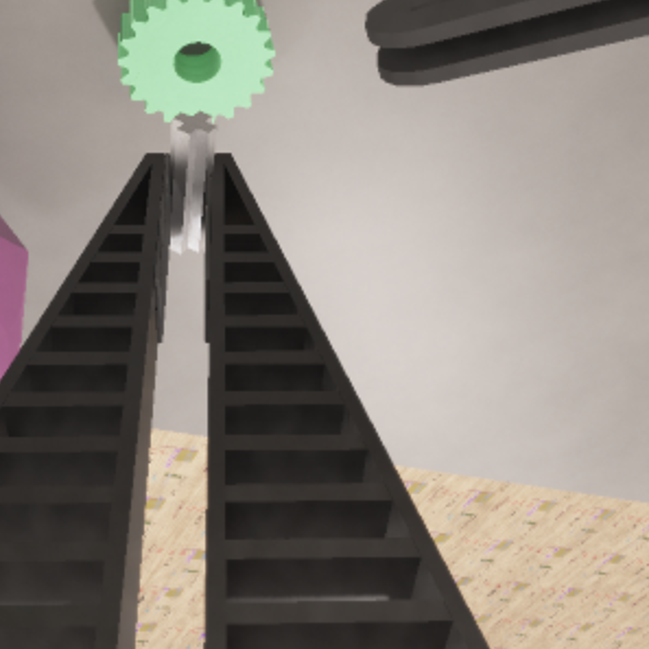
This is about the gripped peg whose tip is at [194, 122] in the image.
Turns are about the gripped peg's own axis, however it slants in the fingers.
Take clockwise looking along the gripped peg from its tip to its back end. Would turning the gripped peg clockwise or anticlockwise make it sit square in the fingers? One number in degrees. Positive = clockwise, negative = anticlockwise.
-31

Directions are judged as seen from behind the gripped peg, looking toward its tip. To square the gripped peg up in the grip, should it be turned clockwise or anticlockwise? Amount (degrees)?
31° clockwise

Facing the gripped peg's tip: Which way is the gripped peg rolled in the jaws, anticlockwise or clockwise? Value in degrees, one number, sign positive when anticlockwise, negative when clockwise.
-31

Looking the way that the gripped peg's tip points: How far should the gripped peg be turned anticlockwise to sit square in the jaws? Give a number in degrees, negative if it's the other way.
-31
